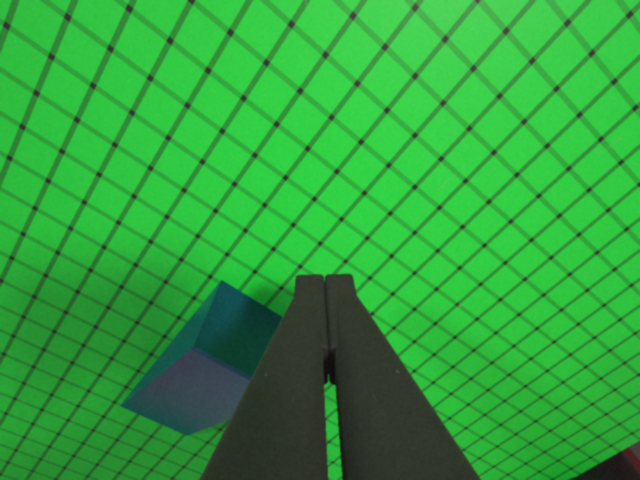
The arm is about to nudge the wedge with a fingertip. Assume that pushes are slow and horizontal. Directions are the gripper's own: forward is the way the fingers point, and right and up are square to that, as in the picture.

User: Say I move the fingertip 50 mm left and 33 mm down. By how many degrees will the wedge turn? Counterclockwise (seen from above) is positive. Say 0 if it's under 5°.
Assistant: 18

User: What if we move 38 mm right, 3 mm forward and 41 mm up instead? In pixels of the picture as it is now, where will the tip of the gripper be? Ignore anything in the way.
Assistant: [454, 166]
